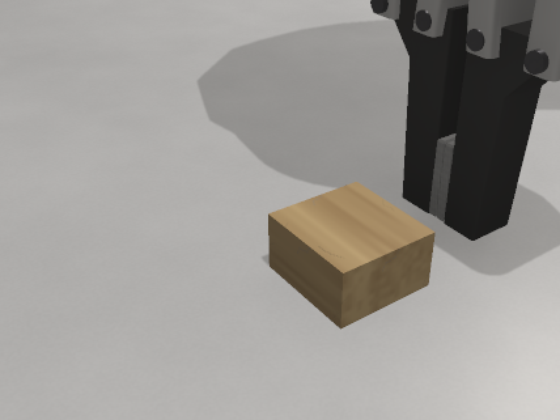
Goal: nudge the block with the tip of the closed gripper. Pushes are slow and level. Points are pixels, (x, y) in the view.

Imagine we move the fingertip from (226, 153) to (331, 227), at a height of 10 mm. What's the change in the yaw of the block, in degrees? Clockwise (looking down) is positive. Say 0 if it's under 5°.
0
